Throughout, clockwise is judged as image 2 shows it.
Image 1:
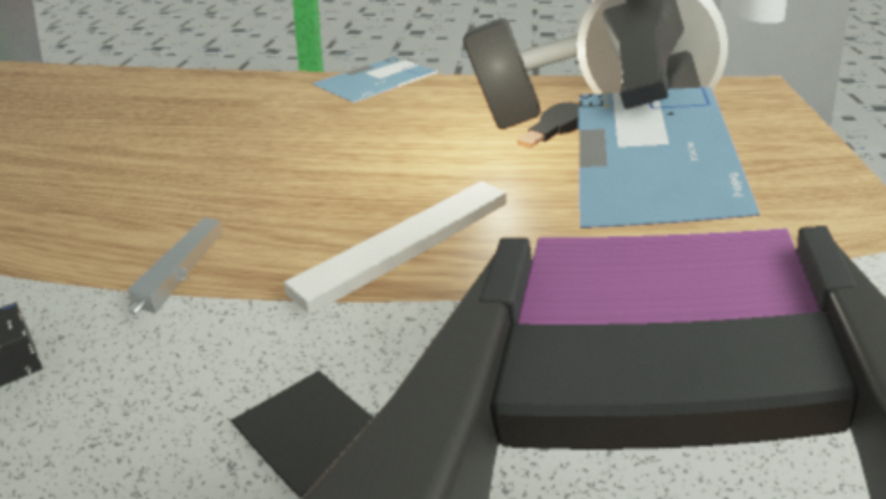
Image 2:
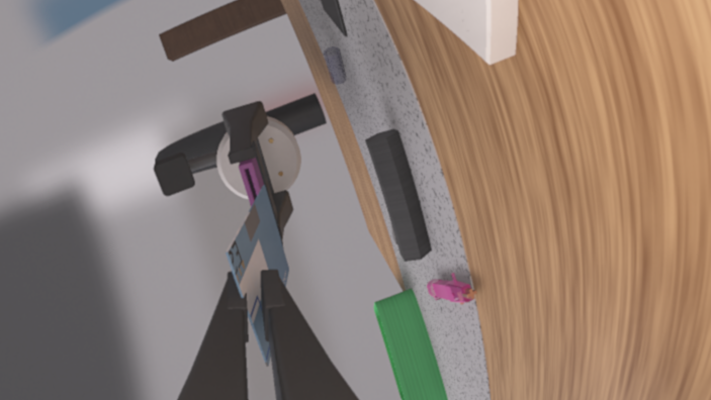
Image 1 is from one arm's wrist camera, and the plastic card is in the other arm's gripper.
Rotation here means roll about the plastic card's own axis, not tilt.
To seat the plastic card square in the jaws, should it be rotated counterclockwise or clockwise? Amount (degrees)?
15° clockwise
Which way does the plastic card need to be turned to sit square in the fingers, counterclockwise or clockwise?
Clockwise
